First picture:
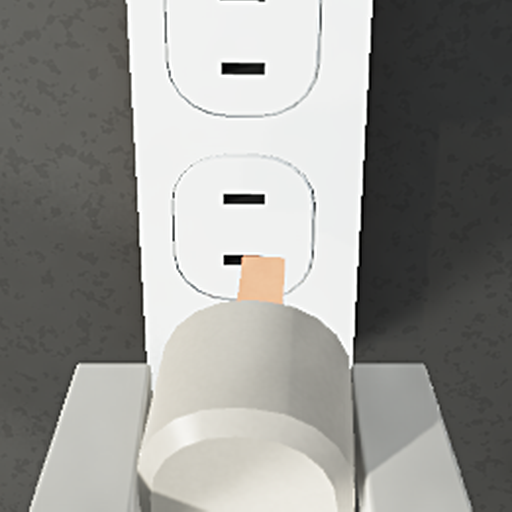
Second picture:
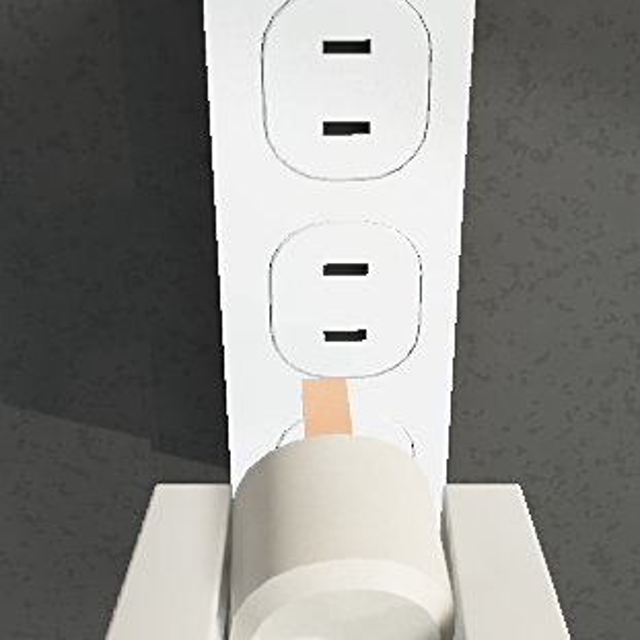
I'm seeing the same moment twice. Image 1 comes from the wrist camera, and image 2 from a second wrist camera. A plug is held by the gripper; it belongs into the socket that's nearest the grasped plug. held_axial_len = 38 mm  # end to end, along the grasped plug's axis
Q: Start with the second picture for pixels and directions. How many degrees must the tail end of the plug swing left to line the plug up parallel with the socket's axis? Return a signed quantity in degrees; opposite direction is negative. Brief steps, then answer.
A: Tip at [323, 415]
30 mm back along its center line: [339, 593]
If it were straight, that would be at [327, 590]
The difference has a component of 12.5 px right
At about 8.6 px/mm, that's 12.5 / 8.6 = 1.5 mm
Its tail end leans asin(1.5 / 30) = 3° that way, so its tip points left
Answer: 3
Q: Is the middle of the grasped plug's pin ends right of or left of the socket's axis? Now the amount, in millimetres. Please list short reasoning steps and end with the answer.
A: Tip at [323, 415], socket at [345, 303]
Gap along the axis ≈ 21.8 mm
Pushed straight in, it lands at [321, 324]
Its miss has a component of 24.4 px left
Scale that way ≈ 6.2 px/mm
Offset = 24.4 / 6.2 = 3.9 mm
Answer: 3.9 mm left
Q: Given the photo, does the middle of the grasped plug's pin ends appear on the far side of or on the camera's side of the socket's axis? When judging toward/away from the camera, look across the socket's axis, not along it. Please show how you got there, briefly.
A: The second picture: tip at [323, 415], socket at [345, 303]
The first picture: tip at [264, 294], socket at [243, 230]
Let g be the gap along the axis, d the offset away from the second picture's camera, and s the offset to the right in the second picture
s ≈ -3.9 mm
In the second picture it looks 15.6 mm out along the axis: 0.57 g + 0.82 d + 0.02 s = 15.6
In the first picture it looks 9.2 mm out along the axis: 0.58 g - 0.81 d + 0.06 s = 9.2
Solving: g = 21.8 mm, d = 4.0 mm
Answer: far side
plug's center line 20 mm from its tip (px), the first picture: [254, 391]
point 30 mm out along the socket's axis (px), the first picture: [236, 354]
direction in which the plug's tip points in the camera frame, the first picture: [0.07, -0.39, 0.92]
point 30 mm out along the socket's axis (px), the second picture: [352, 432]
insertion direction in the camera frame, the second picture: [-0.03, -0.43, 0.90]
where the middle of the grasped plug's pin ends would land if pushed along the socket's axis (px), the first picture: [265, 210]
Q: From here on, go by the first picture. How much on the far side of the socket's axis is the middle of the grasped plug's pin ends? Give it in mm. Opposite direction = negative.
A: -4.2
